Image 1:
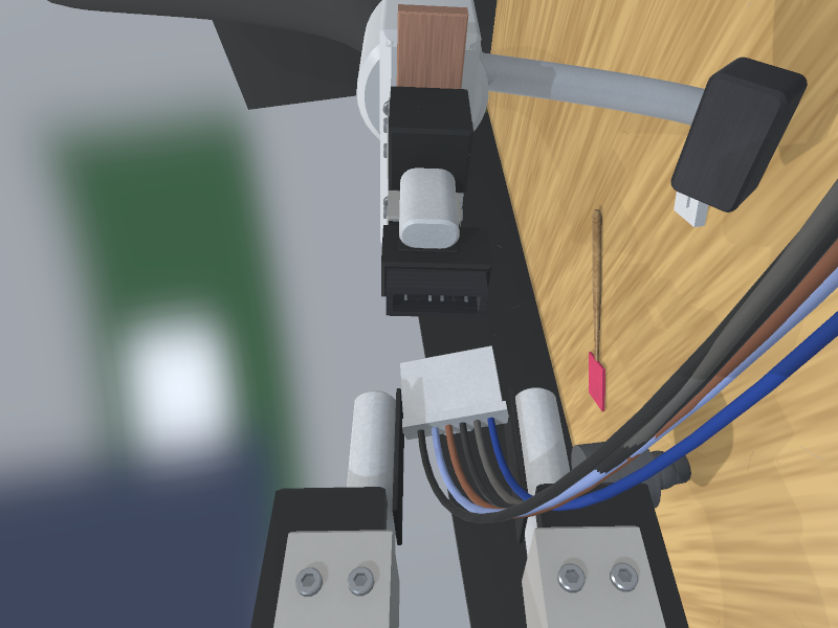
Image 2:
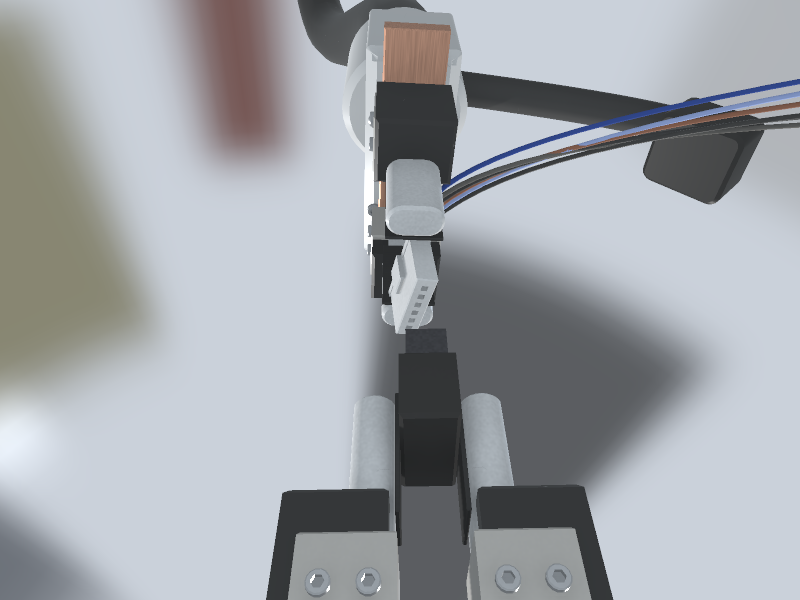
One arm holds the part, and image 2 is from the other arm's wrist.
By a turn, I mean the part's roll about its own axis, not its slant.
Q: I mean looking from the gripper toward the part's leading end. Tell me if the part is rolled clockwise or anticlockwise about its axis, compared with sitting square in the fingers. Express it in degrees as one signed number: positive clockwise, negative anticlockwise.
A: -11
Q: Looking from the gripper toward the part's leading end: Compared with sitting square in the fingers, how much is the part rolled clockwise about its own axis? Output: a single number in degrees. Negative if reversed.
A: -11
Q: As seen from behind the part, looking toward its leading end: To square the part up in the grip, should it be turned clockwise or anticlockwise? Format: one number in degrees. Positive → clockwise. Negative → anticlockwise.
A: 11
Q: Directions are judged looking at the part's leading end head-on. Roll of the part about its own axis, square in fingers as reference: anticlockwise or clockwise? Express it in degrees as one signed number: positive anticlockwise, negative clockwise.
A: -11
